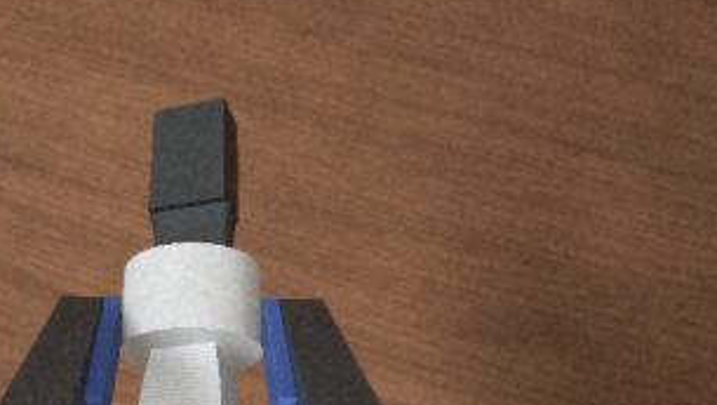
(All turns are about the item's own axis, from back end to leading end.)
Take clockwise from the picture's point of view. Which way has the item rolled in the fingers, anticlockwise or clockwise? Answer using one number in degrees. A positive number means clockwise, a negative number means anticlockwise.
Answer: -19
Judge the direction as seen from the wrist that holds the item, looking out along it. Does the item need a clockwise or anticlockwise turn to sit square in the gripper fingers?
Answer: clockwise
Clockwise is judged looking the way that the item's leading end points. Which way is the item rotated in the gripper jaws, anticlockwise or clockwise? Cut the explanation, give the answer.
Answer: anticlockwise
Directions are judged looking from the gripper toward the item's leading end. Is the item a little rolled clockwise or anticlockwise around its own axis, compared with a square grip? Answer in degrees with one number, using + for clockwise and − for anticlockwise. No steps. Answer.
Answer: -19
